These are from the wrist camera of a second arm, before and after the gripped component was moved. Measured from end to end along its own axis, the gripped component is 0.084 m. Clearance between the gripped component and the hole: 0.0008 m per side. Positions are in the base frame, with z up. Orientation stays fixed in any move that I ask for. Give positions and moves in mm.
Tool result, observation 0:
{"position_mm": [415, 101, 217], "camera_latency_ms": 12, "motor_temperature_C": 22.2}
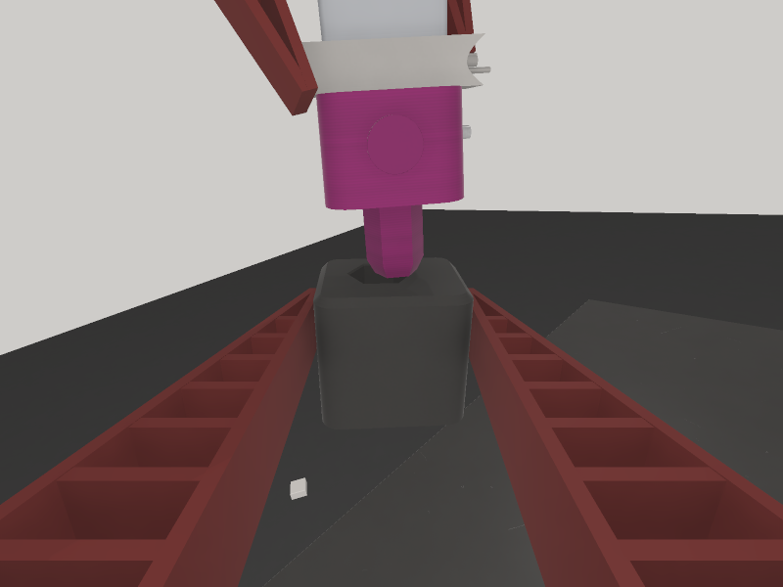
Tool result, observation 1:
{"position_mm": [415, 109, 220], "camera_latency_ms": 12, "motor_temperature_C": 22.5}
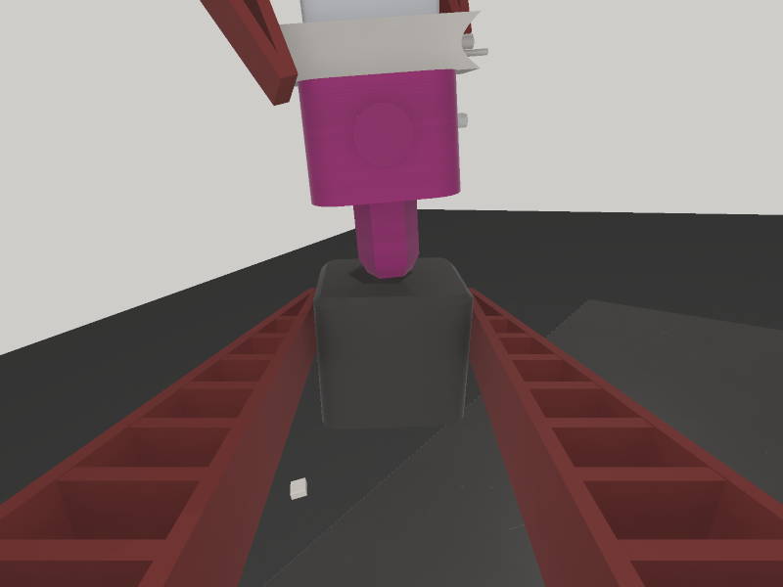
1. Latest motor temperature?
22.5 C
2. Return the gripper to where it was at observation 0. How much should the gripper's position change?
[0, -8, -3]
